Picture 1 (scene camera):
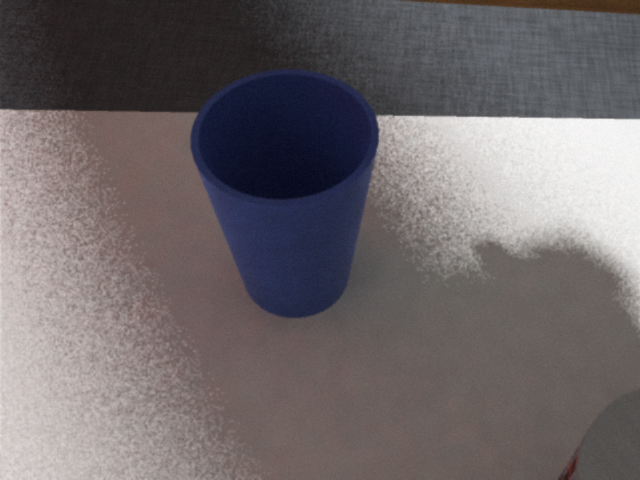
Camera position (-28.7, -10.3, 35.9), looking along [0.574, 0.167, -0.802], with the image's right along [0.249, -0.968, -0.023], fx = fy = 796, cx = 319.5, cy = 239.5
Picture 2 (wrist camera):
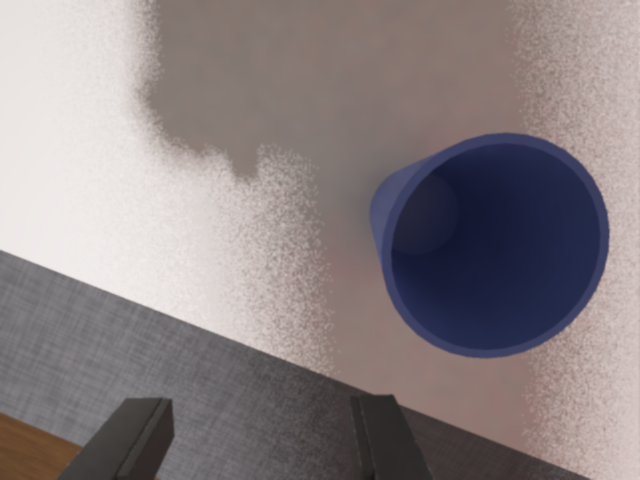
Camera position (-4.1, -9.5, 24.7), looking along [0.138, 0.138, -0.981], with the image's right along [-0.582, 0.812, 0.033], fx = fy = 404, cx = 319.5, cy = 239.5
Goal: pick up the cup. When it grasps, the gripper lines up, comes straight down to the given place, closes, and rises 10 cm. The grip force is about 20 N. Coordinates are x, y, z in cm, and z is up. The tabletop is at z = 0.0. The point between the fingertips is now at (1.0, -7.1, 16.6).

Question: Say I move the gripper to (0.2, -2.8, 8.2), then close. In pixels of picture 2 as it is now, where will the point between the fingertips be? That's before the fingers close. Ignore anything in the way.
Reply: (374, 333)

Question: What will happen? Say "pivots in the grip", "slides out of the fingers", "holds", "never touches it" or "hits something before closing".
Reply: hits something before closing

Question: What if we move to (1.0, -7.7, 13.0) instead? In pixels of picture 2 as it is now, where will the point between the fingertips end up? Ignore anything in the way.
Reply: (258, 332)
